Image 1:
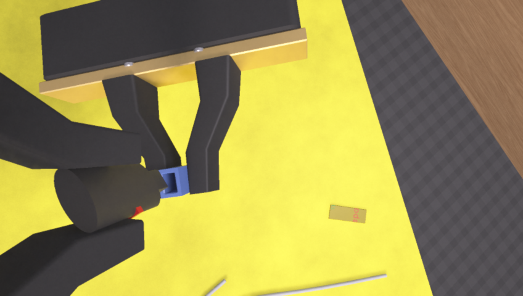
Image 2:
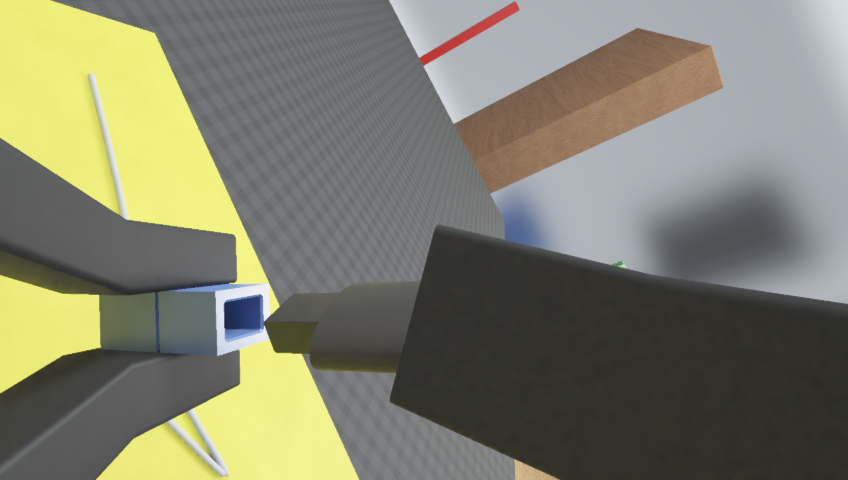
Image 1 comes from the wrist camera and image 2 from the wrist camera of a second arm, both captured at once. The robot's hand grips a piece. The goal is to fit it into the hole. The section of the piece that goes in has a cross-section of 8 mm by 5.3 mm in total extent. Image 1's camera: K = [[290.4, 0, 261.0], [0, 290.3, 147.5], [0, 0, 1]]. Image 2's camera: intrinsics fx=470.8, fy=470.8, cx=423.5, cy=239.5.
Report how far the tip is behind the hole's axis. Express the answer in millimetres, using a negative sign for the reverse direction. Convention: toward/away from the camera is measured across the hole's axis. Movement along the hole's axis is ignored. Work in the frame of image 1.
0.1
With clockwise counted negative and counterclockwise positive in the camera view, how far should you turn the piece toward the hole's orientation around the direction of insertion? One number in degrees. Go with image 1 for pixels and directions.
-23.8°
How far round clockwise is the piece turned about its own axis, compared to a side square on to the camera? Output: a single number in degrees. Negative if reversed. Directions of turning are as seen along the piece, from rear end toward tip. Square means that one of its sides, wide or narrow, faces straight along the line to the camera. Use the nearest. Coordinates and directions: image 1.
-19.6
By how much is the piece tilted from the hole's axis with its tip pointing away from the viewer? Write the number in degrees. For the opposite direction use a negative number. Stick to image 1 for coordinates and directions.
1.5
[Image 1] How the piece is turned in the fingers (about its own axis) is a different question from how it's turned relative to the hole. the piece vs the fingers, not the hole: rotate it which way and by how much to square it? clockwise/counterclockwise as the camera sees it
clockwise, 30.1°
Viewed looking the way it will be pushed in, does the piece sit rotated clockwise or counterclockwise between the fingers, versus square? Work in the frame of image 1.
counterclockwise
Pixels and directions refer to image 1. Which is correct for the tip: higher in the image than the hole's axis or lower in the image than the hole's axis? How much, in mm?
Higher, 1.8 mm
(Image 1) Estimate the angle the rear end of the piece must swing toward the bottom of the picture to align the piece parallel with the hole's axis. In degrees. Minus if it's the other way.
1.2
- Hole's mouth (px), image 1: (169,183)
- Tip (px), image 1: (158,181)
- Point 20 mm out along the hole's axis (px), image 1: (142,191)
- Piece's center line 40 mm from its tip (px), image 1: (81,198)
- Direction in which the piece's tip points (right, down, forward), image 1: [0.12, 0.01, 0.99]
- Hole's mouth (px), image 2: (245,316)
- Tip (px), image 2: (283,322)
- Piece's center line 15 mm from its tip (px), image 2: (376,322)
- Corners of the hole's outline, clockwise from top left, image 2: (225,302), (261,296), (262,329), (226,340)
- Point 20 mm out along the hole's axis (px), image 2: (361,319)
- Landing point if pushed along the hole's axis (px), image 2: (236,321)
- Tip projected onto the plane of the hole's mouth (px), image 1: (168,178)
